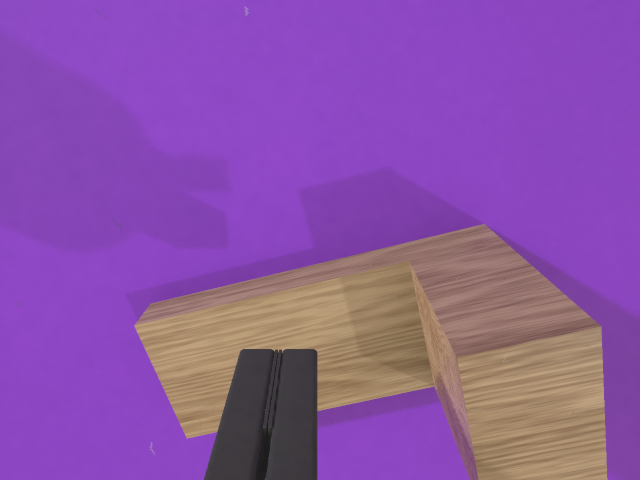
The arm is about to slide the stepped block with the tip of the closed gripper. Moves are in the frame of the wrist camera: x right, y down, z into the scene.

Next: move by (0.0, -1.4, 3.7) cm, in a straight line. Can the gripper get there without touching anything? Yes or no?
Yes

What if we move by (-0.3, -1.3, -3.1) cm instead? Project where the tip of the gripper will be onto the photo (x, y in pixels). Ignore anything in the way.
(248, 356)

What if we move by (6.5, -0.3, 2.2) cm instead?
(491, 343)

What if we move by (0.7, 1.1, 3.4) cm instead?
(308, 375)

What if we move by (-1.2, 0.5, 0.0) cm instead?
(233, 390)
